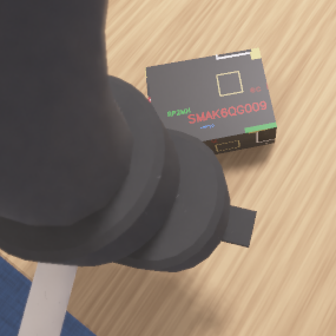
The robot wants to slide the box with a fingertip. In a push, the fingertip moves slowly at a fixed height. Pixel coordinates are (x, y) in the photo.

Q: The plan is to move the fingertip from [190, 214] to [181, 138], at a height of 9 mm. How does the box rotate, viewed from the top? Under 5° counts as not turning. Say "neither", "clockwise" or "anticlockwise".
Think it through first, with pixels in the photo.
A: In the photo, it goes mostly up.
The center of mass is at [211, 105]. Projected to the push's height, it's at [212, 110].
The push's line passes left of the center of mass.
Pushing up, left of the center of mass, turns it clockwise.
Answer: clockwise
